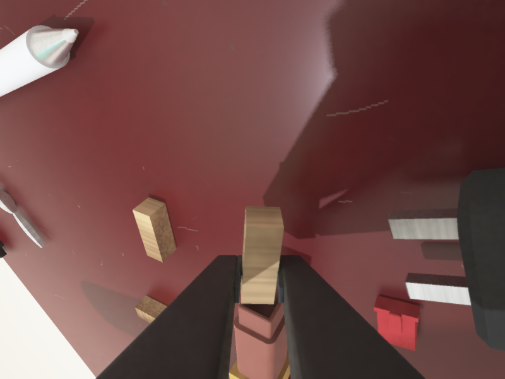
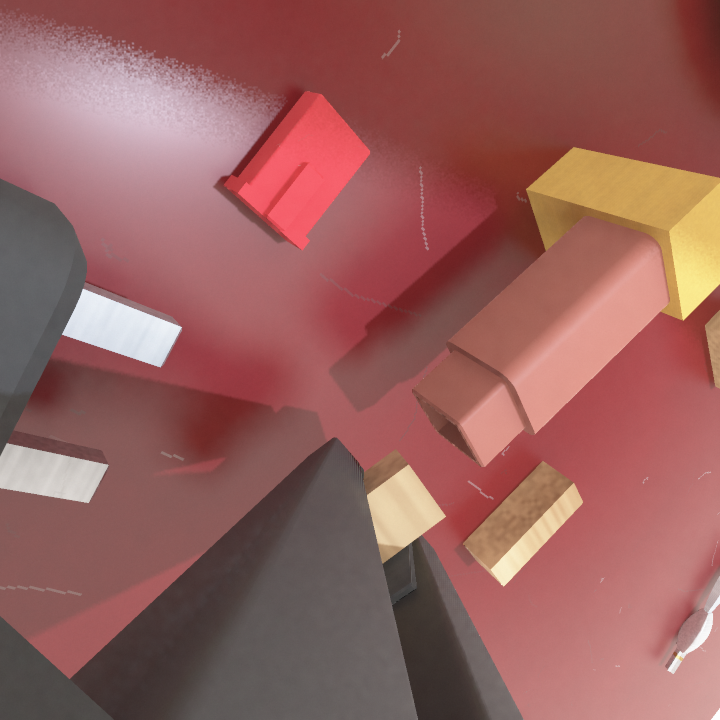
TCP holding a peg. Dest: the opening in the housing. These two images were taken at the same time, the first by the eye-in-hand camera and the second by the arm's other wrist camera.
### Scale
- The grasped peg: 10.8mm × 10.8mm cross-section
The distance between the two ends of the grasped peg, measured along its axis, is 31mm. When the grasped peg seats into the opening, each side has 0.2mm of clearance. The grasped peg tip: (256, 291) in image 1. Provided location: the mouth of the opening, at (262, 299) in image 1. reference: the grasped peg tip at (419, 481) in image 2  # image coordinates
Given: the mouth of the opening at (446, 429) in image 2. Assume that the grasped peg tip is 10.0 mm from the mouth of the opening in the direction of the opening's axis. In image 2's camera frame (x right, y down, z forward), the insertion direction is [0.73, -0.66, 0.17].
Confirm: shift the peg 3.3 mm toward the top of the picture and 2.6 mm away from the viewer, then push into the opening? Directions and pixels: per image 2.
No. Swing the peg's tail end 7.0° toward the bottom of the picture and 5.3° toward the viewer, pivoting on its tip. Twist it 31.1° clockwise, as seen from its tail end. Then make that move, and guide it straight in.
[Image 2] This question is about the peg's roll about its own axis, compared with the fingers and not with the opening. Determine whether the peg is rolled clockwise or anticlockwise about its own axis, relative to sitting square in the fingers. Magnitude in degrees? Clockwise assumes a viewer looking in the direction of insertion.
anticlockwise, 2.6°
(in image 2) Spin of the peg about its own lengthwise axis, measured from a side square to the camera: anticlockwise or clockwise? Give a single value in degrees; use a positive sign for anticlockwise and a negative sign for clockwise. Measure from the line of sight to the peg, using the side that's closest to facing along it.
-20.5
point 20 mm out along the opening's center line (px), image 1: (262, 263)
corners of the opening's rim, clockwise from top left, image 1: (256, 283), (282, 294), (269, 318), (241, 305)
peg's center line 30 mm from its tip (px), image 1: (263, 219)
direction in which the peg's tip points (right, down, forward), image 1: [-0.06, 0.87, 0.49]
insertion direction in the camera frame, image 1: [0.02, 0.80, 0.60]
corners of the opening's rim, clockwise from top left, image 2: (416, 396), (456, 426), (477, 462), (437, 431)
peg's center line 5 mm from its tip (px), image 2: (396, 498)
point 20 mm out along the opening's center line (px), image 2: (363, 507)
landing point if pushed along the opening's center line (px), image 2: (461, 441)
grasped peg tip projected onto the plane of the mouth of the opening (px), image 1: (256, 308)
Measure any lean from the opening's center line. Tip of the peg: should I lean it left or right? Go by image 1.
Right.
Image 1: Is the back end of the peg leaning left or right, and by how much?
Right, 4.5°
